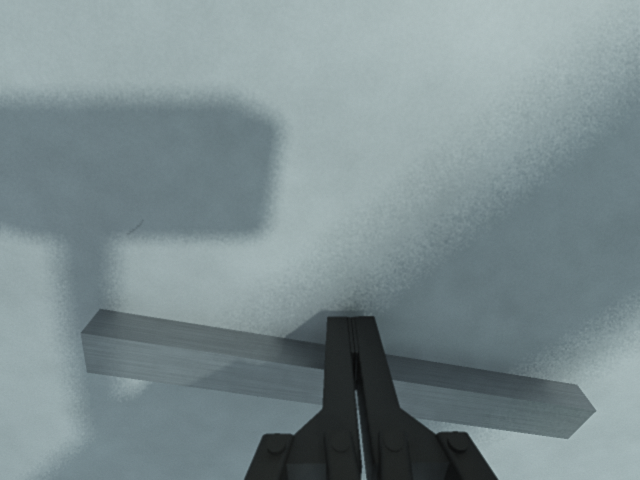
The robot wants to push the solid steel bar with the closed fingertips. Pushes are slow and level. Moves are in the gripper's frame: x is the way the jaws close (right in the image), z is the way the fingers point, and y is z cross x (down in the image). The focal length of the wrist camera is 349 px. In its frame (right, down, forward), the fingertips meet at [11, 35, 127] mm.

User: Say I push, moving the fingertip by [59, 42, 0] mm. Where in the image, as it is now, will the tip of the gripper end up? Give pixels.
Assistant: [485, 405]

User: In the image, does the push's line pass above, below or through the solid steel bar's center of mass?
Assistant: Above it

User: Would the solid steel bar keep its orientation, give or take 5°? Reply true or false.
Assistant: false

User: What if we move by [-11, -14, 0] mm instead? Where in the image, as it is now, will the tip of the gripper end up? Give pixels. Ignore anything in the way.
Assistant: [320, 305]
